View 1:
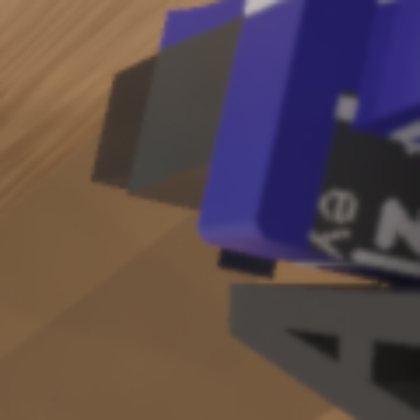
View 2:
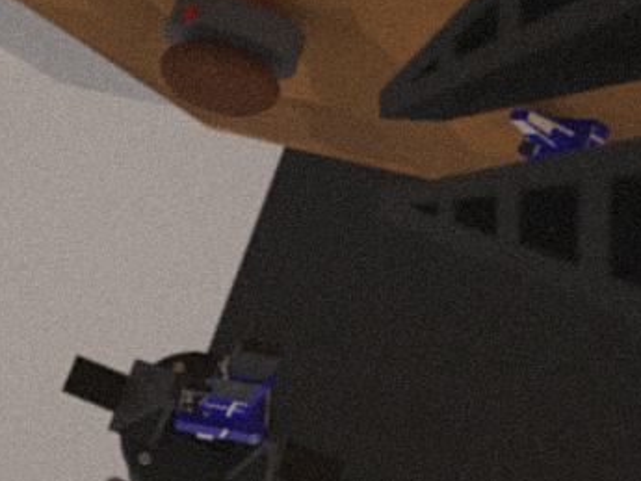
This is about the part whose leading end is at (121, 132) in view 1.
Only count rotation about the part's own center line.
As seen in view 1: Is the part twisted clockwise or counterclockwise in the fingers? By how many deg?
Clockwise, 12°
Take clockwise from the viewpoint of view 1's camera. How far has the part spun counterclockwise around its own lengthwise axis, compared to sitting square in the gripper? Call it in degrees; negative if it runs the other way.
-12
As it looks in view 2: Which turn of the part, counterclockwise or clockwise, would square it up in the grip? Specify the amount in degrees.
Clockwise, 12°
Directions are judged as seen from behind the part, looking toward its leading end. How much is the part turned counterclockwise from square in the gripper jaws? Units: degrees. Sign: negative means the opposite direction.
-12
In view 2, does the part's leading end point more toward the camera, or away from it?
Toward
